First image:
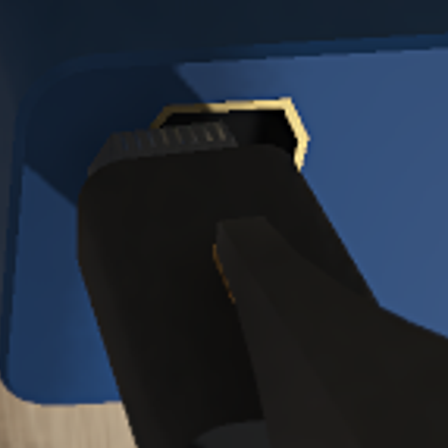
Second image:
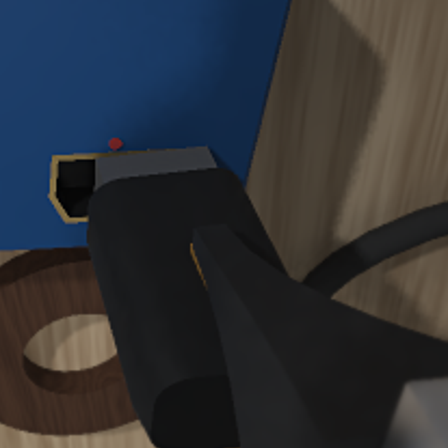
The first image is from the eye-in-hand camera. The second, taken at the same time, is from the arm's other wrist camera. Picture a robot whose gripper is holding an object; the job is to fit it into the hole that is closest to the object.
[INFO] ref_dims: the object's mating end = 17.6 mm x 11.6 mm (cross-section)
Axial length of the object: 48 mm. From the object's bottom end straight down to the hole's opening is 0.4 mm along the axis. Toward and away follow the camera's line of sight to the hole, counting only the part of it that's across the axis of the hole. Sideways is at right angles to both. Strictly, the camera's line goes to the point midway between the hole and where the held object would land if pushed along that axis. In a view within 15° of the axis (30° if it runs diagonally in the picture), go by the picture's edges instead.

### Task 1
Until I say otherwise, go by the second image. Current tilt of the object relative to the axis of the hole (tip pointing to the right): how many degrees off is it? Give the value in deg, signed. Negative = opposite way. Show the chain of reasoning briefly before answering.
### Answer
Tip at (148, 179)
30 mm back along its center line: (198, 308)
If it were straight, that would be at (199, 302)
The difference has a component of 2.7 px to the left
At about 7.47 px/mm, that's 2.7 / 7.47 = 0.4 mm
Its rear end leans asin(0.4 / 30) = 1° that way, so its tip points to the right
Final answer: 1
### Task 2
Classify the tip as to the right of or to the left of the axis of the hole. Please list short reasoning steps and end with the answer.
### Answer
Tip at (148, 179), hole at (109, 187)
Gap along the axis ≈ 0.4 mm
Pushed straight in, it lands at (147, 178)
Its miss has a component of 38.7 px to the right
Scale that way ≈ 6.25 px/mm
Offset = 38.7 / 6.25 = 6.2 mm
Final answer: Right
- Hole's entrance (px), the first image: (217, 154)
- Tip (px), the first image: (163, 168)
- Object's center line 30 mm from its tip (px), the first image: (239, 340)
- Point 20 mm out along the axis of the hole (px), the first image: (271, 266)
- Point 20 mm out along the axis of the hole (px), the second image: (136, 264)
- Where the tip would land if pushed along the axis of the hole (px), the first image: (162, 167)
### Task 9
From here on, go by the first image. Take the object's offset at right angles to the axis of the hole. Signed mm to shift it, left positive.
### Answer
-6.1 mm
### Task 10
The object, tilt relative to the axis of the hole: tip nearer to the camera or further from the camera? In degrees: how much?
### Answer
Further, 2 degrees
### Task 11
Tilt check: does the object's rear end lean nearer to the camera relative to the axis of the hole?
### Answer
Yes
